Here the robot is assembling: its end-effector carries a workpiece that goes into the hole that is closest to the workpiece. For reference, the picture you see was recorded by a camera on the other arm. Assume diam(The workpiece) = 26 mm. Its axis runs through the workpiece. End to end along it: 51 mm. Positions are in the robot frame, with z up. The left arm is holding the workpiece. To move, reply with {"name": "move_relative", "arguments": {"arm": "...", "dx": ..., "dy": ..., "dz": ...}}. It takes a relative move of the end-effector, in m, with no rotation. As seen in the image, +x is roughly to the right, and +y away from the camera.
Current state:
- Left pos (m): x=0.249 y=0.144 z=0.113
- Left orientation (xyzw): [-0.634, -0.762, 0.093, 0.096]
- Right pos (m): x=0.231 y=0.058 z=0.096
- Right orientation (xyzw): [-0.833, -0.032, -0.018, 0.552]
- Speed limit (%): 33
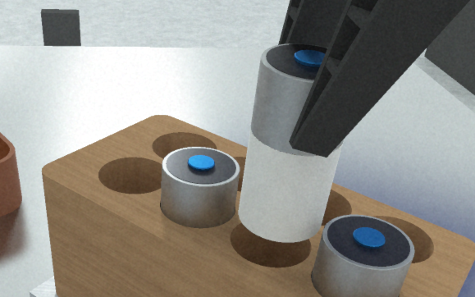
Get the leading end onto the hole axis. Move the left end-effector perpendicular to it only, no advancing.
{"name": "move_relative", "arguments": {"arm": "left", "dx": -0.001, "dy": 0.001, "dz": 0.000}}
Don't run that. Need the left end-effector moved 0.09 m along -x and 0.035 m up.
{"name": "move_relative", "arguments": {"arm": "left", "dx": -0.090, "dy": 0.000, "dz": 0.035}}
